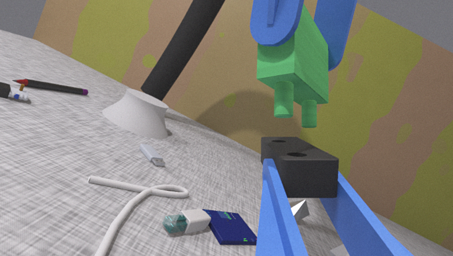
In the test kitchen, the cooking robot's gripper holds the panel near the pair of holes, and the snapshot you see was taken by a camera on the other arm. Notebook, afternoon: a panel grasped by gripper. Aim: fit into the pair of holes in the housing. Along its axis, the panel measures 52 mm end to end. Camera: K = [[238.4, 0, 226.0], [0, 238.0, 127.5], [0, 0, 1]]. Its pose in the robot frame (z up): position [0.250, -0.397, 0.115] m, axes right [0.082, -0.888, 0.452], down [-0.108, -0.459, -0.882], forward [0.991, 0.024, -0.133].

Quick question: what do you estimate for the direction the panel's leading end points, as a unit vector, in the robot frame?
[-0.22, -0.42, -0.88]

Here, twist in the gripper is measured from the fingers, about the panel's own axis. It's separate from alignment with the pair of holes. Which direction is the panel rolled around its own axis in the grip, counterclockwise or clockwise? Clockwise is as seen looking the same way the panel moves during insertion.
Counterclockwise

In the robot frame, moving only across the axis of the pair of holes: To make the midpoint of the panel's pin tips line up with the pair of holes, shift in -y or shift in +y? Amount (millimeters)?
+y, 3.5 mm

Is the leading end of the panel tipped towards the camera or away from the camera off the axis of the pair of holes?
Towards

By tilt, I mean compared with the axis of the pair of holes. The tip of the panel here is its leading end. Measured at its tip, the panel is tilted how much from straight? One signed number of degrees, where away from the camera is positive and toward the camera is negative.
-13°

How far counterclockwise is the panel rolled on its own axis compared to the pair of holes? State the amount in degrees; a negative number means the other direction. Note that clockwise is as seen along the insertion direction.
-35

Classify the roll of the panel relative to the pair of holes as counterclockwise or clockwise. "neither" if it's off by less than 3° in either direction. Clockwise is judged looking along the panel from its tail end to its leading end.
Clockwise

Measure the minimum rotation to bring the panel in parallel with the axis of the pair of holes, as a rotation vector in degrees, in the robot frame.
[-1, -11, 6]

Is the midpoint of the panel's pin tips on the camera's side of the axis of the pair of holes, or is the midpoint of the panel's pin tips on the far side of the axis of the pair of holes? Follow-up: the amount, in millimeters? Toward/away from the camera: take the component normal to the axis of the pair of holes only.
Unclear from this view: probably between 14.0 mm to the camera's side and 1.0 mm to the camera's side. I'd look again from closer, or from another side.

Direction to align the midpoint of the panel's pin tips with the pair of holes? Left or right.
Left

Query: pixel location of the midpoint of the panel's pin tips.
(297, 122)

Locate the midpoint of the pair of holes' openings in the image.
(286, 146)

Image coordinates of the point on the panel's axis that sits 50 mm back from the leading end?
(298, 30)

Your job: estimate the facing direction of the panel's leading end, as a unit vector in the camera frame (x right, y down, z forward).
[-0.04, 0.99, -0.11]

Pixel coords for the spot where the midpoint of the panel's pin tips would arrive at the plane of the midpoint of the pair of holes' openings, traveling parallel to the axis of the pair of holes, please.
(297, 150)
